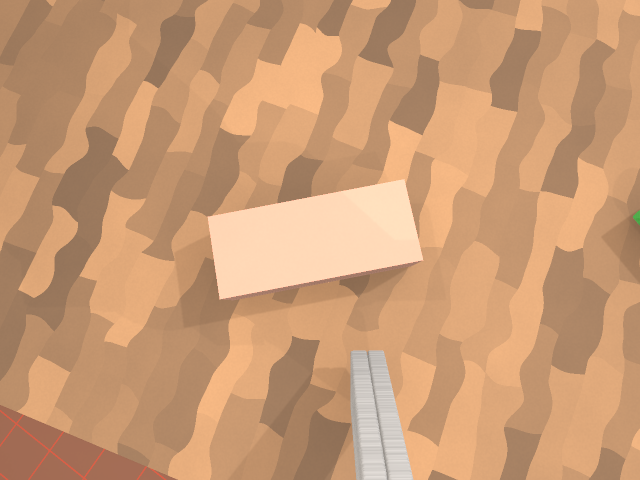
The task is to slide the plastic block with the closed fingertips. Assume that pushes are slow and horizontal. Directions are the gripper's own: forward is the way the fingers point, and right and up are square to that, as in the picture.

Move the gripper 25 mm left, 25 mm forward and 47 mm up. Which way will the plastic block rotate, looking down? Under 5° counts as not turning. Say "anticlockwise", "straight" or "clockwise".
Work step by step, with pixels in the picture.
The push goes from (366, 379) to (290, 223).
In the picture, it goes mostly up.
The center of mass is at (314, 242).
The push's line passes left of the center of mass.
Pushing up, left of the center of mass, turns it clockwise.
Answer: clockwise

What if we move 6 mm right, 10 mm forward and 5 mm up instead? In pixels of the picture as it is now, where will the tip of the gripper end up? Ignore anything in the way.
(380, 349)
